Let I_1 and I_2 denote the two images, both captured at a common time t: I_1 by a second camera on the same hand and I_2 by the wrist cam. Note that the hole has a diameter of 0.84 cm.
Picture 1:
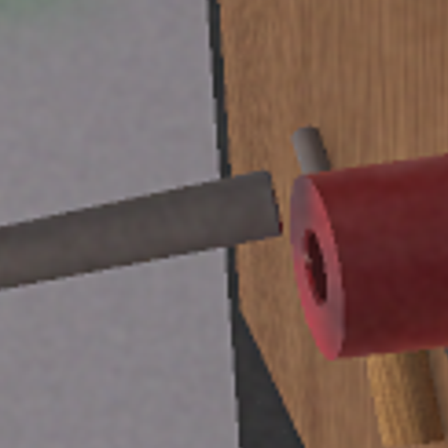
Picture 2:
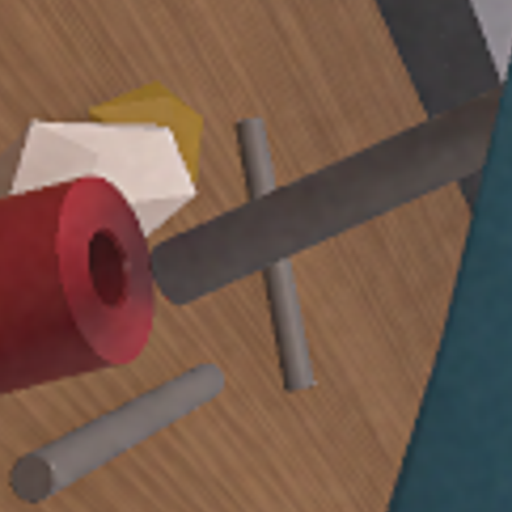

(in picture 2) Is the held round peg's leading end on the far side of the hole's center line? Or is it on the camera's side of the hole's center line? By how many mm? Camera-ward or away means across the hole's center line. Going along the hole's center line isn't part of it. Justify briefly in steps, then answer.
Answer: Picture 2: tip at x=167, y=275, hole at x=109, y=268
Picture 1: tip at x=276, y=202, hole at x=314, y=266
Let g be the gap along the axis, d the offset away from picture 2's camera, and s the offset downward in picture 2
s ≈ 2.5 mm
In picture 2 it looks 6.0 mm out along the axis: 0.9 g + 0.44 d = 6.0
In picture 1 it looks -8.0 mm across the axis (down is positive): -0.97 d - 0.26 s = -8.0
Solving: g = 3.0 mm, d = 7.6 mm
Answer: 7.6 mm to the far side
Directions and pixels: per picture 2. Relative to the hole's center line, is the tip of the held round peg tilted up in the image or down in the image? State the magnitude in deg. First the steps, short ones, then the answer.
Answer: Tip at x=167, y=275
30 mm back along its center line: x=395, y=171
If it were straight, that would be at x=410, y=214
The difference has a component of 45.1 px up in the image
At about 8.55 px/mm, that's 45.1 / 8.55 = 5.3 mm
Its tail end leans asin(5.3 / 30) = 10° that way, so its tip points down in the image
Answer: 10° down
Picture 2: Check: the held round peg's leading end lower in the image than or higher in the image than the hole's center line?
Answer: Lower
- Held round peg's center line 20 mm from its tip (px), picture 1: x=100, y=237
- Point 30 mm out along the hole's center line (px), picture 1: x=47, y=300
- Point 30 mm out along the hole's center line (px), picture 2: x=364, y=203
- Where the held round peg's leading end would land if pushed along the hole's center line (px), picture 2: x=143, y=281
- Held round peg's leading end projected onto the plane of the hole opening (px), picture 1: x=304, y=198
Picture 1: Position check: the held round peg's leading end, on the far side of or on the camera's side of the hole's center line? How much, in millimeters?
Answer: 0.2 mm to the camera's side
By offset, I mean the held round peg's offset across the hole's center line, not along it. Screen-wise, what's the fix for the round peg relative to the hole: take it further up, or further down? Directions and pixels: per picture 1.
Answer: Take it further down on the screen.
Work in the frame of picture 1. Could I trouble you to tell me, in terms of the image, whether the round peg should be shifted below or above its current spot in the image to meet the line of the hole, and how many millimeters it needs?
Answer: Below, 8.0 mm
